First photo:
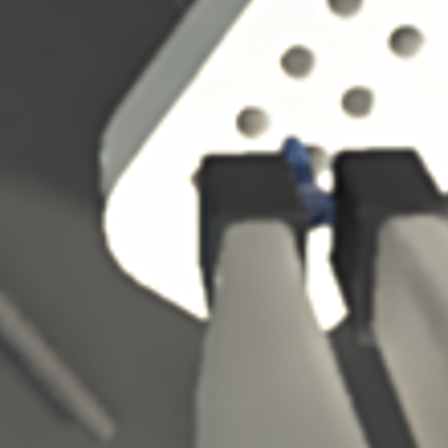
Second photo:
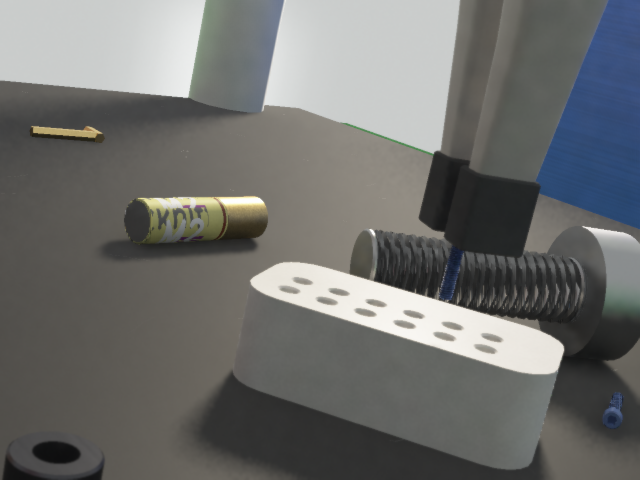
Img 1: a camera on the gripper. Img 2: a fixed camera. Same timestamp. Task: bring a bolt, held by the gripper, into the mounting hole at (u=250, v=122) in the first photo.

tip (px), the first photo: x=291, y=144
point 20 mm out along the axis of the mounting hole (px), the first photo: x=273, y=191
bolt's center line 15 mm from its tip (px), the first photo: x=309, y=199
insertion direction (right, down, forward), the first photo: [-0.06, -0.42, 0.91]
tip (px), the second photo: x=444, y=297
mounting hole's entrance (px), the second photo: x=444, y=336
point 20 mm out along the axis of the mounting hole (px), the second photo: x=466, y=249
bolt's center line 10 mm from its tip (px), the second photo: x=456, y=255
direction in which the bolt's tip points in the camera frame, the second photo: [-0.21, 0.94, 0.26]
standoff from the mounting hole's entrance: 8 mm
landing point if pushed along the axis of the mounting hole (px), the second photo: x=437, y=329
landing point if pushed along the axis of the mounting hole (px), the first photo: x=282, y=120
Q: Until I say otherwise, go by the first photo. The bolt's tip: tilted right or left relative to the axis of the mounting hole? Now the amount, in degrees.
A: right, 1.2 degrees
